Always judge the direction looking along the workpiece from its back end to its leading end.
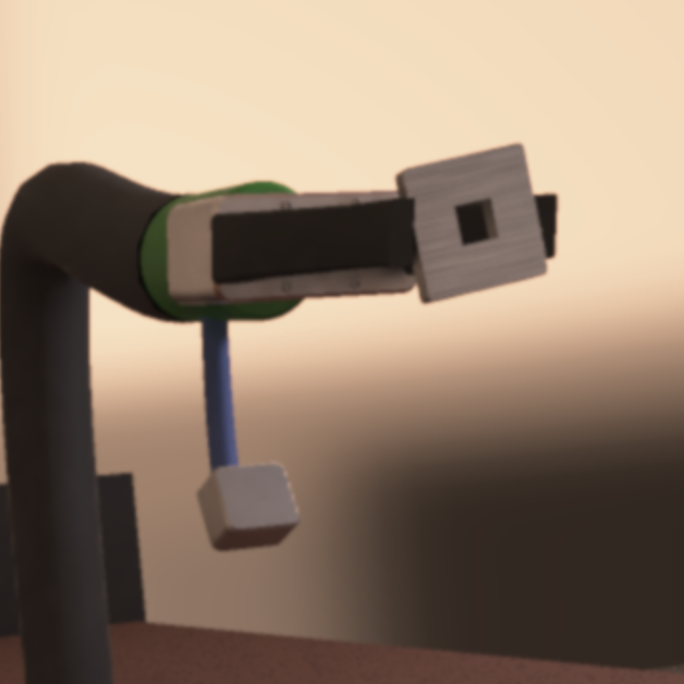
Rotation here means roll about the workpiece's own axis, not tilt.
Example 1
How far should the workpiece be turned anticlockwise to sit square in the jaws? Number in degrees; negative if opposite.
9

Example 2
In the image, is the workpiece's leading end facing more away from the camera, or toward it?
toward

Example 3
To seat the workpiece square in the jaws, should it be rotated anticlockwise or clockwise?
anticlockwise
